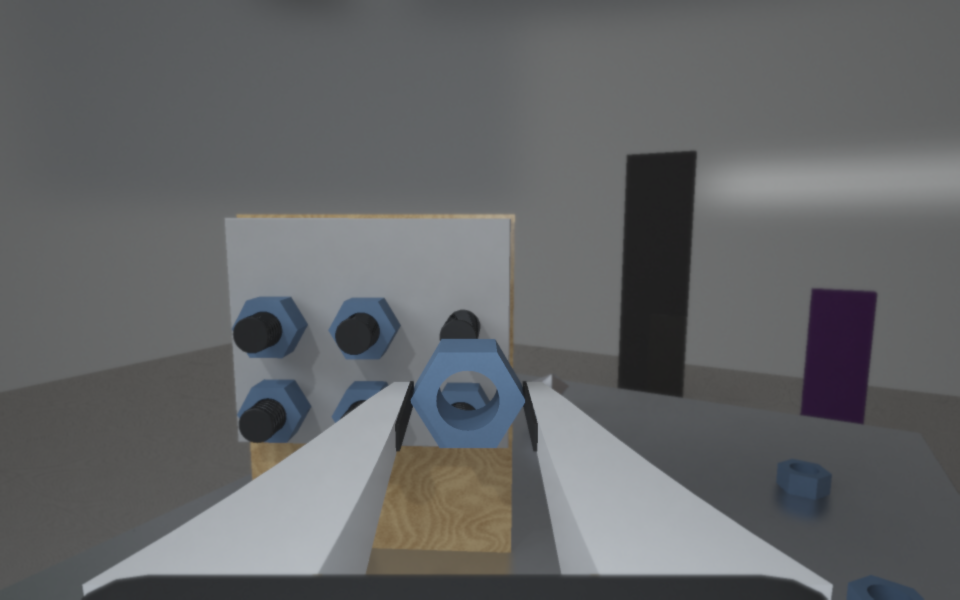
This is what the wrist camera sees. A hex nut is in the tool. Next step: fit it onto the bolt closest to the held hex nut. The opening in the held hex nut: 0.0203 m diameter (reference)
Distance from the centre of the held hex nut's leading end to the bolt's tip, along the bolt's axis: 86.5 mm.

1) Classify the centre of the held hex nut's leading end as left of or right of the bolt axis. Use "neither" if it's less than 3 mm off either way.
Right
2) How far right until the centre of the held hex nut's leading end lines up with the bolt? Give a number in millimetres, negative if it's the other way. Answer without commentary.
-11.0
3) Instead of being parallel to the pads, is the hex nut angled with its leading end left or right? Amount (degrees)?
0°
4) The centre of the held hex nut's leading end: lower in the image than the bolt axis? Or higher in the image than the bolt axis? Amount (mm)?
Higher, 2.3 mm
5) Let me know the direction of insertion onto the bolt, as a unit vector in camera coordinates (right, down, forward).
[0.05, -0.14, 0.99]
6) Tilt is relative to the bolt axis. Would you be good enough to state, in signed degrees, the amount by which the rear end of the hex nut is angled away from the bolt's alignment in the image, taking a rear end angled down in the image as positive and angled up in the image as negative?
+3°
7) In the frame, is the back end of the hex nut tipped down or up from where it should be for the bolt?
down
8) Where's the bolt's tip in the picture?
(458, 338)
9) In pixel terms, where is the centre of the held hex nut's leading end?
(468, 383)
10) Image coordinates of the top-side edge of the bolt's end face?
(458, 320)
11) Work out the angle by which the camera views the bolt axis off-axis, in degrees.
13°
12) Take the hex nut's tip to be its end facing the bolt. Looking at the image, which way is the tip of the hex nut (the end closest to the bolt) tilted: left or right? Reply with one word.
left
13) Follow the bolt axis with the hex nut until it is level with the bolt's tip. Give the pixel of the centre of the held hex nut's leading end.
(479, 334)
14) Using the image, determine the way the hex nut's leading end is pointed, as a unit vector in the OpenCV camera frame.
[0.00, -0.19, 0.98]
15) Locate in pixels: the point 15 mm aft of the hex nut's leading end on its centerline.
(467, 398)
